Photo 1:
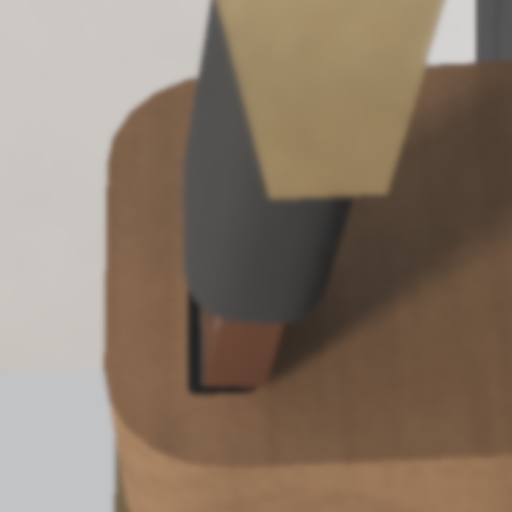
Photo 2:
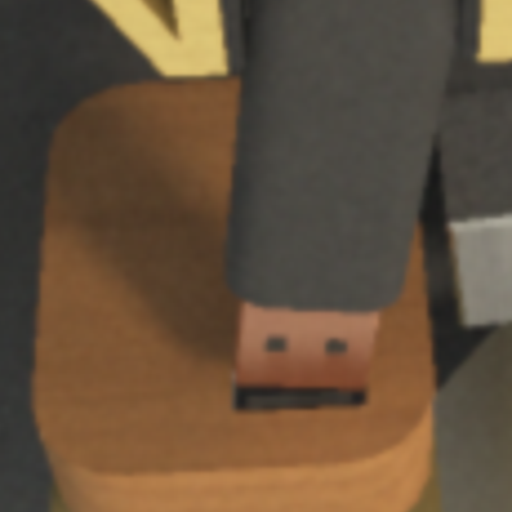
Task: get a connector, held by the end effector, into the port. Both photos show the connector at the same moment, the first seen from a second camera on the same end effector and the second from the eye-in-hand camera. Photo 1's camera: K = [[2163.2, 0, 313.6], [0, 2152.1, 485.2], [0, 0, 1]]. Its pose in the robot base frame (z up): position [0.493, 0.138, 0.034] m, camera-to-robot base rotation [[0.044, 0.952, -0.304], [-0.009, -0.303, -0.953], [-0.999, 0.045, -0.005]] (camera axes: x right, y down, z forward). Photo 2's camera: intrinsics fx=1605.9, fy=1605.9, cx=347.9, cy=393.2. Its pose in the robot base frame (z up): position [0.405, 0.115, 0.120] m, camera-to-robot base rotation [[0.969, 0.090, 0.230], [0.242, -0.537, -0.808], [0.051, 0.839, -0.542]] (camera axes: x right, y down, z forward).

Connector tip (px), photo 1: (233, 312)
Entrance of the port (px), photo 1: (221, 324)
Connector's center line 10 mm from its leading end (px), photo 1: (250, 241)
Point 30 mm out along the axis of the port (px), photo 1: (193, 22)
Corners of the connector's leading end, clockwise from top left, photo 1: (201, 238), (263, 241), (266, 389), (202, 386)
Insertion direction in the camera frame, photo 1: [0.02, 0.54, 0.84]
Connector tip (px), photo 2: (299, 370)
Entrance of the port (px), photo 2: (299, 387)
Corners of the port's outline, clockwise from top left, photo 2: (231, 368), (365, 361), (368, 405), (232, 413)
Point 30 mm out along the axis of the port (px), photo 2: (281, 172)
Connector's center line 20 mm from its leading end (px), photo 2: (323, 205)
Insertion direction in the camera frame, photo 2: [0.02, 0.54, 0.84]
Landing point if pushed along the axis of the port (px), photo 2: (299, 378)
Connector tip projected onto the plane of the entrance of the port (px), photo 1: (234, 324)

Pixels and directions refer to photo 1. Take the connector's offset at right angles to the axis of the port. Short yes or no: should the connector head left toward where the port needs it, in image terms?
Yes

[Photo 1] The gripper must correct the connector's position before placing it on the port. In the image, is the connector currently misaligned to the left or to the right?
To the right

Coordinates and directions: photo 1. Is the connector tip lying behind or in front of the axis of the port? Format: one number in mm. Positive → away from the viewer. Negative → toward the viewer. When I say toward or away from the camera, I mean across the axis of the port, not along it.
-0.1

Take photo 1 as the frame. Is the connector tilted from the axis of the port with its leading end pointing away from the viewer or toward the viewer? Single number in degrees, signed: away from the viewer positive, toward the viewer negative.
9

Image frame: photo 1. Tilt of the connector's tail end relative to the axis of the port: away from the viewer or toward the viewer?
Toward

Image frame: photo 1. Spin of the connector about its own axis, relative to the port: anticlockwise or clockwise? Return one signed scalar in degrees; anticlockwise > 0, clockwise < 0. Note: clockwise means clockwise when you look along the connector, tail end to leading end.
0

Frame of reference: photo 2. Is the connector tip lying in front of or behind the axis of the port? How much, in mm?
0.9 mm behind

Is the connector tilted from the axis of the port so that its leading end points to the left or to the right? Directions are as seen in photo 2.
Left

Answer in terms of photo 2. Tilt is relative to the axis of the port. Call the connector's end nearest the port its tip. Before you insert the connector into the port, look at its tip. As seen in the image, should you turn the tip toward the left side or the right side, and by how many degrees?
The right side, 9 degrees
